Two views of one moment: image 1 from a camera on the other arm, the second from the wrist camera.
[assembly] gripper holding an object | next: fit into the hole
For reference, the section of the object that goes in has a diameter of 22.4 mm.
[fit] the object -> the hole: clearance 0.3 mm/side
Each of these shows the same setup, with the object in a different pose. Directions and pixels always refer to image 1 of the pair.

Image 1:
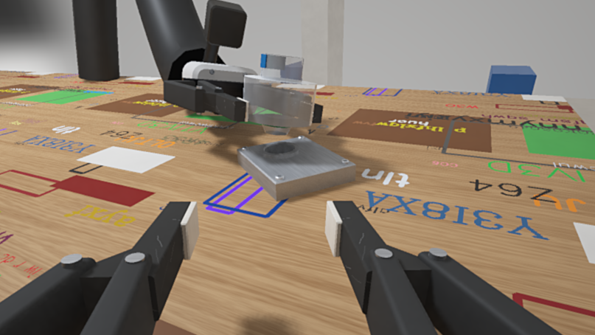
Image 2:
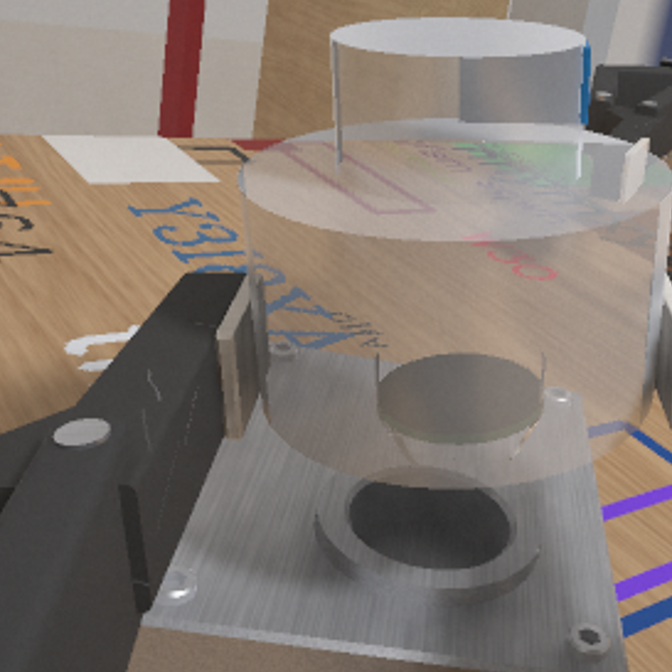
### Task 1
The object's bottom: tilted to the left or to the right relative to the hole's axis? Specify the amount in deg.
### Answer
left, 8.9 degrees

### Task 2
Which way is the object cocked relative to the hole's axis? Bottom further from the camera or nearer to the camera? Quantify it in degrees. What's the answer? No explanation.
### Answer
nearer, 5.6 degrees
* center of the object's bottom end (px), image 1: (276, 133)
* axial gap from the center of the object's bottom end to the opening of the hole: 12.4 mm

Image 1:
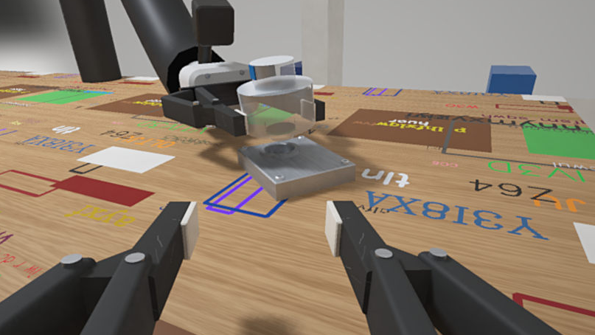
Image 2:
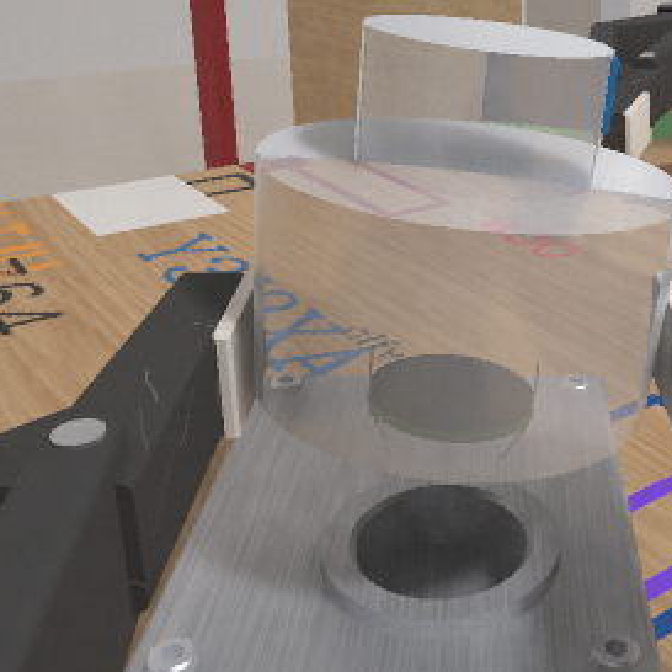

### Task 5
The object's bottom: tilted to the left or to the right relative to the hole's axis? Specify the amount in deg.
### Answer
right, 4.4 degrees

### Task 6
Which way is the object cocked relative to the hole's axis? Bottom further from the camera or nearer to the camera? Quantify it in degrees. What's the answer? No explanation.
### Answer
further, 4.1 degrees
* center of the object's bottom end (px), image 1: (281, 137)
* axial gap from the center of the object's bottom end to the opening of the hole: 10.6 mm

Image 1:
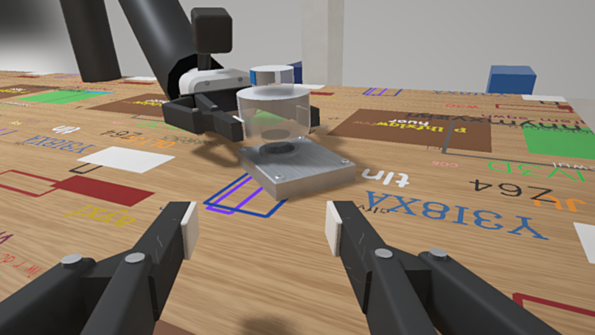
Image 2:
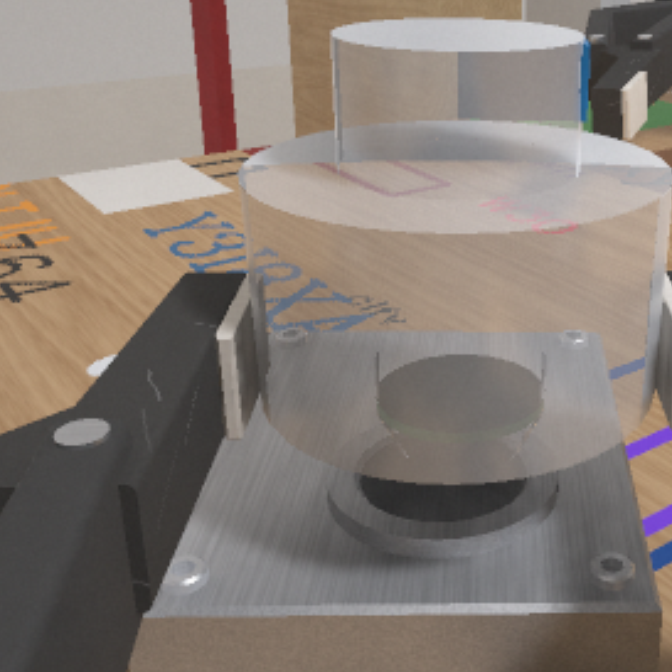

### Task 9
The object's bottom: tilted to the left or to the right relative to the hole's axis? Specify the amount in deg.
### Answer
left, 0.3 degrees

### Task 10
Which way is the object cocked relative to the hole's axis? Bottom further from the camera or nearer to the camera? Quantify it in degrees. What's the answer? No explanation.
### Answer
further, 0.5 degrees
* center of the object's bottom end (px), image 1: (276, 143)
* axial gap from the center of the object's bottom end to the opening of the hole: 4.4 mm

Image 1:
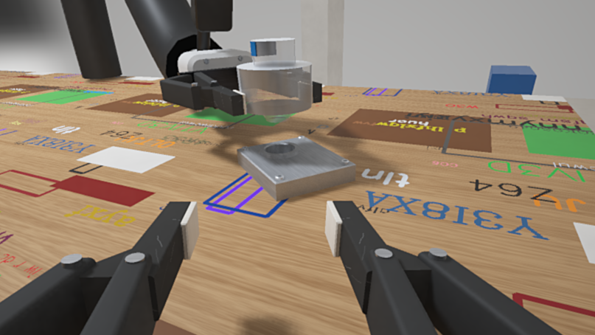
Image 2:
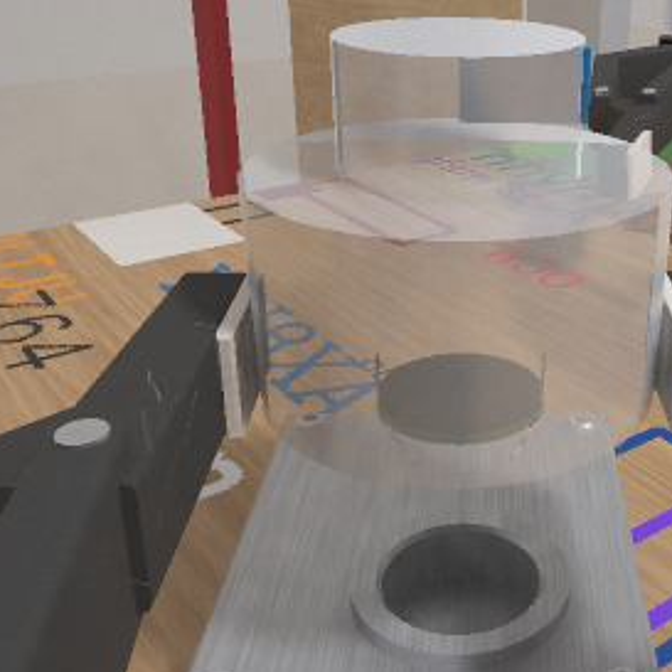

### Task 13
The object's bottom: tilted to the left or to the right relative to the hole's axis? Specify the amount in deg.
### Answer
0.0 degrees

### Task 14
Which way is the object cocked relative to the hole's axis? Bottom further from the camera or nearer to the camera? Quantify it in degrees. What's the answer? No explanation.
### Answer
0.0 degrees
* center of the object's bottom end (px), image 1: (277, 119)
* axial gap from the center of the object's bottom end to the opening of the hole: 22.5 mm

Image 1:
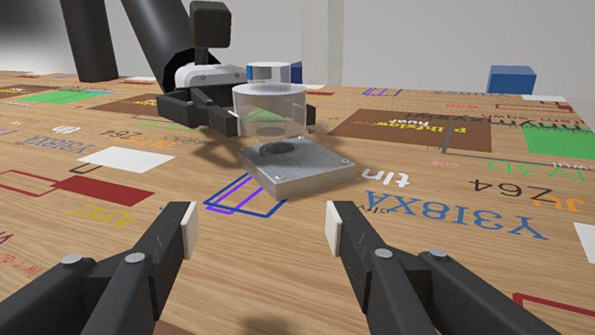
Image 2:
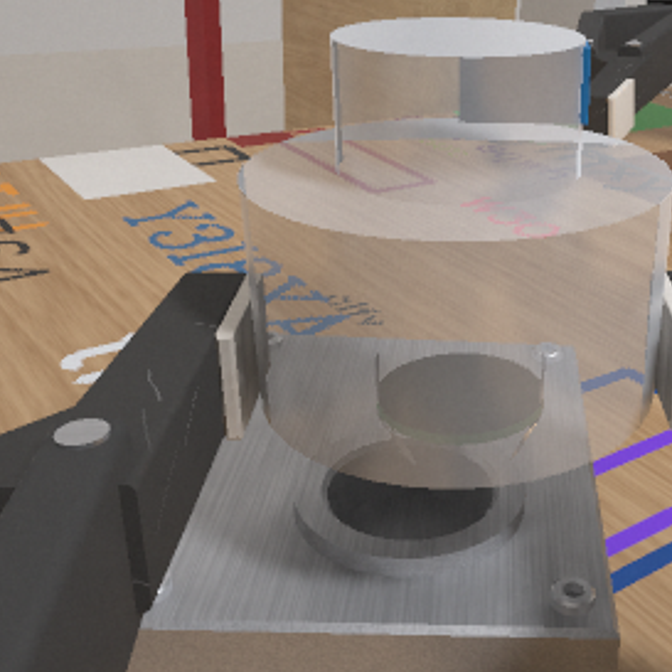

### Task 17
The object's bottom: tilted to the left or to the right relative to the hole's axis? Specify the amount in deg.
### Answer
left, 2.2 degrees

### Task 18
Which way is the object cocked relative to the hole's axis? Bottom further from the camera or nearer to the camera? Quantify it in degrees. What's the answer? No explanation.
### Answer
nearer, 0.6 degrees
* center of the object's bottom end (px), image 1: (271, 140)
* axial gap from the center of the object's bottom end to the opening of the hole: 7.3 mm
